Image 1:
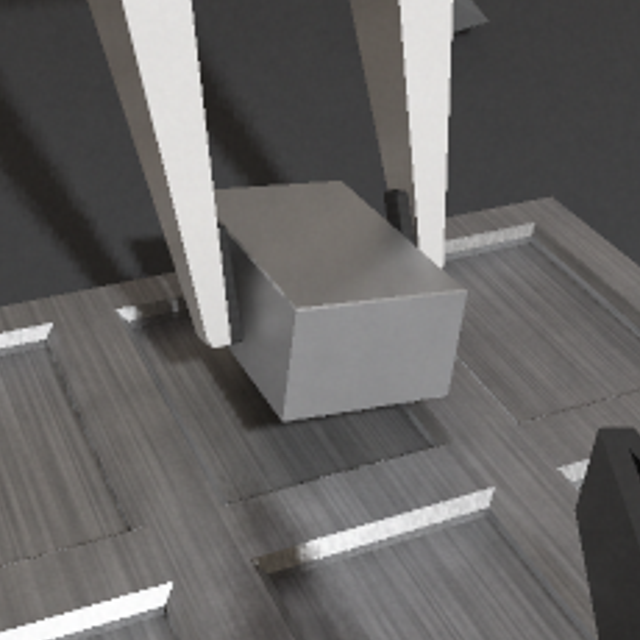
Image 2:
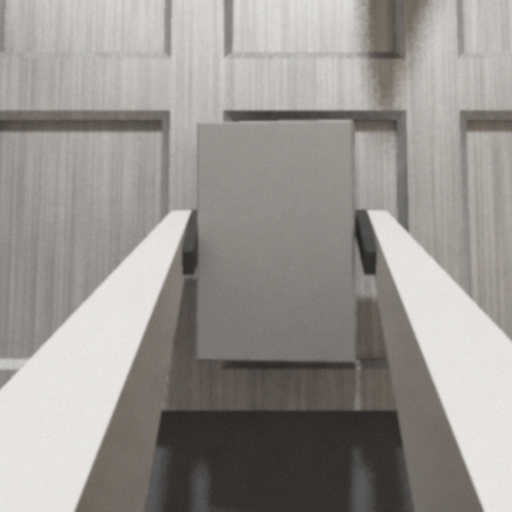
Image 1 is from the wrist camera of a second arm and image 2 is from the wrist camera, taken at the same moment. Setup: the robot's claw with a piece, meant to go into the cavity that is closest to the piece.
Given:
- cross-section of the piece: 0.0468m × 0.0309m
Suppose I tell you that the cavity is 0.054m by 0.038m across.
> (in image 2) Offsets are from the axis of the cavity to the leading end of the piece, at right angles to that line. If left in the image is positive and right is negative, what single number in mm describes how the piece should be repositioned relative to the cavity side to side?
-6.8 mm
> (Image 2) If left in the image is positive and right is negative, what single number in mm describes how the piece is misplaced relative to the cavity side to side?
+6.8 mm
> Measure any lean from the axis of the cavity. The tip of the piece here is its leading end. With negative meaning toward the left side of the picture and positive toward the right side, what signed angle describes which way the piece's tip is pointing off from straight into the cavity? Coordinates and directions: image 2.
+6°
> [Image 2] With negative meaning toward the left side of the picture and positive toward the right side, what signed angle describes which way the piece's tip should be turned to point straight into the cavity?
-6°
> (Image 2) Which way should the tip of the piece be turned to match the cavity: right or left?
Left
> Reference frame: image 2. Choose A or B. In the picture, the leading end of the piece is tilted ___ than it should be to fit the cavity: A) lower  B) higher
B
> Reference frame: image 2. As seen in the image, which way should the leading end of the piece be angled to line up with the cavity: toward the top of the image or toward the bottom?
bottom
